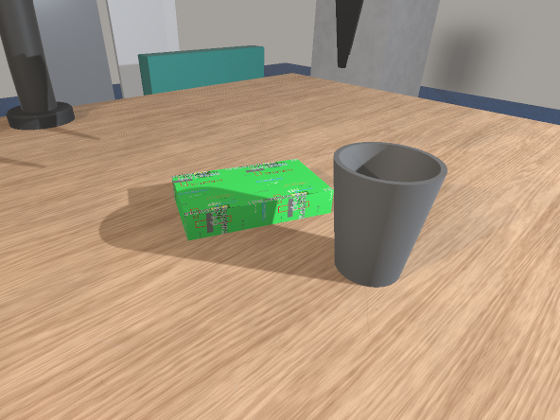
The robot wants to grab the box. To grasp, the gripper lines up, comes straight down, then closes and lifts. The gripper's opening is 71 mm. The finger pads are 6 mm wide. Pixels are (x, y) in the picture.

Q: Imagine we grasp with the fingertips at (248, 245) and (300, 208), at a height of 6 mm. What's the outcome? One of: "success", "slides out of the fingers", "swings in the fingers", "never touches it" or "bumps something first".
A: bumps something first
